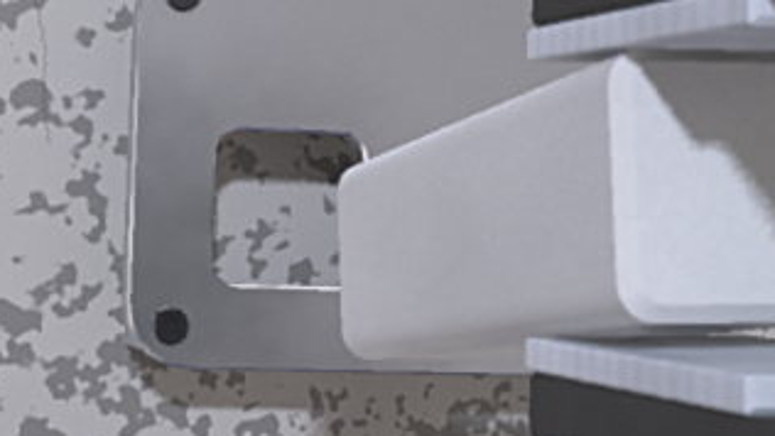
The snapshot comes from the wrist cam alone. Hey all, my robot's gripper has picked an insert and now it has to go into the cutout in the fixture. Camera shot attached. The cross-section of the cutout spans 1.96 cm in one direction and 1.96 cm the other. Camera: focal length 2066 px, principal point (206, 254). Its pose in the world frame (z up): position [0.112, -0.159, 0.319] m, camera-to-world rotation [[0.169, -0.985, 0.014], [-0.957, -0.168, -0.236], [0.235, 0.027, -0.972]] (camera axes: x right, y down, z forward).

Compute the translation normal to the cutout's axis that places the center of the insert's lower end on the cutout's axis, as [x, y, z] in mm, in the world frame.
[5.5, -2.6, 0.0]
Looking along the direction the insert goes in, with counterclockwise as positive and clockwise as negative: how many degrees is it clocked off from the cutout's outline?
2°
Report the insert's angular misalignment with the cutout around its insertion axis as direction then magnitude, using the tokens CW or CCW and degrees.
CCW 2
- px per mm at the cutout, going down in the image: 7.8
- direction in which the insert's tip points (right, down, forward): [-0.24, 0.09, 0.97]
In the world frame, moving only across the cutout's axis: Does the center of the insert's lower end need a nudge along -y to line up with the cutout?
yes
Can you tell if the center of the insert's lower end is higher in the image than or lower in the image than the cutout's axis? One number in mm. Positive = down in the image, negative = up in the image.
5
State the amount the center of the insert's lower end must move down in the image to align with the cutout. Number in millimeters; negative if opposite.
-5
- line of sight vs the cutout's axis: 16°
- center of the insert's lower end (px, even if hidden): (428, 262)
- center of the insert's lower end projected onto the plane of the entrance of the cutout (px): (262, 247)
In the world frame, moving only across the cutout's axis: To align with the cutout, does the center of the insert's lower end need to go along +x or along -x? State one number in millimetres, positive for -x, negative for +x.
-5
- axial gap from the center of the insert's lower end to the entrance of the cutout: 62 mm
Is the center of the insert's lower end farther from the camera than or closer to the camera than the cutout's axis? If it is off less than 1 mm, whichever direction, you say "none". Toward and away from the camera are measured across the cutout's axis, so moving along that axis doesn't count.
closer
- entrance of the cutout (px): (289, 208)
